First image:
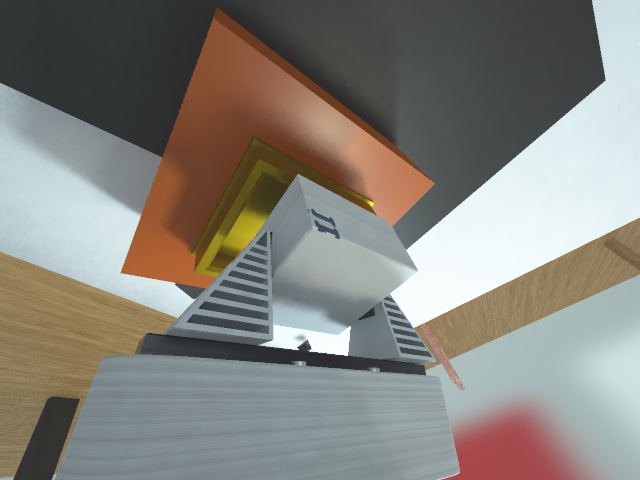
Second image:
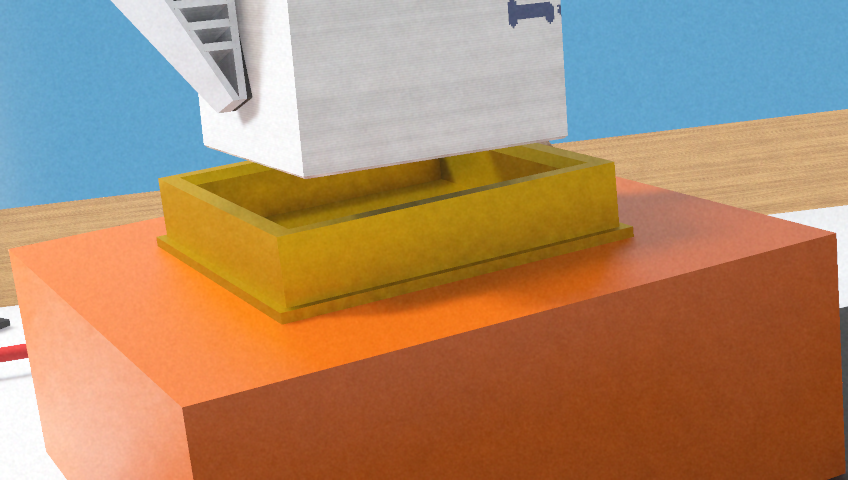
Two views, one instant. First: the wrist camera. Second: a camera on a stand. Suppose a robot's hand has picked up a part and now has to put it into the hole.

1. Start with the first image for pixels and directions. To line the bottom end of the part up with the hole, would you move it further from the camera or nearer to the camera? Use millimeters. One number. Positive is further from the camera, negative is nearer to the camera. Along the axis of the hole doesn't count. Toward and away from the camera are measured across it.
7
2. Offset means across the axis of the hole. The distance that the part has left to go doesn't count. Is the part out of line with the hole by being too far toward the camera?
Yes
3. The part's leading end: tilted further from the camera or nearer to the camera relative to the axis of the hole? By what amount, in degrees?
Further, 1°
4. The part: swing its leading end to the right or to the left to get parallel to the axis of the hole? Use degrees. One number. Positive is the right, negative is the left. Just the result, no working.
-3
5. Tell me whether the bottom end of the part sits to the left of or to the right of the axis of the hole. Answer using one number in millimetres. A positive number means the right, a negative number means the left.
13
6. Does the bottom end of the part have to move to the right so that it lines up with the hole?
No
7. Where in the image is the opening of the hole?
(288, 245)
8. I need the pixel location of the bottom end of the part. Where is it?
(314, 240)
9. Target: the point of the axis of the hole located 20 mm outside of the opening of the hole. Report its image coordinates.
(295, 273)
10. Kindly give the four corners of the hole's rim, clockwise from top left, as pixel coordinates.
(264, 176), (365, 223), (304, 289), (209, 268)
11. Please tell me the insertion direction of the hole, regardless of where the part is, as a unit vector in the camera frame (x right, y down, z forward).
[-0.25, -0.68, 0.69]
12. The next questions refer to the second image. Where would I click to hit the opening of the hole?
(374, 170)
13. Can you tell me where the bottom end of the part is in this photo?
(378, 143)
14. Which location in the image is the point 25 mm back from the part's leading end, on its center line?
(368, 18)
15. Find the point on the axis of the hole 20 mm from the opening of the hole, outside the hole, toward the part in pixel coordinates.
(363, 77)
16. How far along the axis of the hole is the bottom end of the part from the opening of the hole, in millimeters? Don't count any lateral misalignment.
9 mm
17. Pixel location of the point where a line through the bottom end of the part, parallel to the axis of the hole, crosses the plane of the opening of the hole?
(383, 184)
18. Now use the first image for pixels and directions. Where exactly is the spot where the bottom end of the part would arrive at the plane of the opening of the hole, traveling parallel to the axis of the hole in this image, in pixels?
(310, 229)
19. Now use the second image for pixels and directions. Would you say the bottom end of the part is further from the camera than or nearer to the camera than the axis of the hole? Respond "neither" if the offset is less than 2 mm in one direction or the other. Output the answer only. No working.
Nearer
